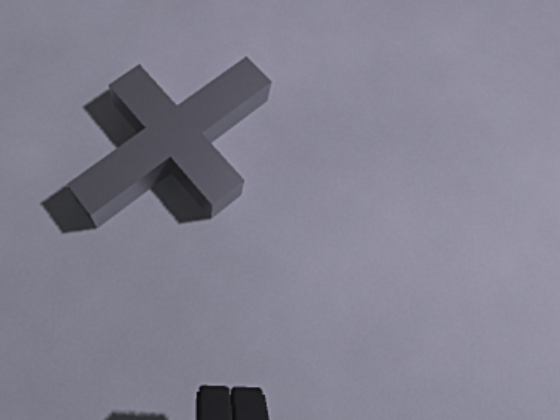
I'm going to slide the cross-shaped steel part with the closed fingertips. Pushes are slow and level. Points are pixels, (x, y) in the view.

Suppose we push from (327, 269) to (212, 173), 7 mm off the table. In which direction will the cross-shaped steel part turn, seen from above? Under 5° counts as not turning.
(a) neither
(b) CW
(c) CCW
a
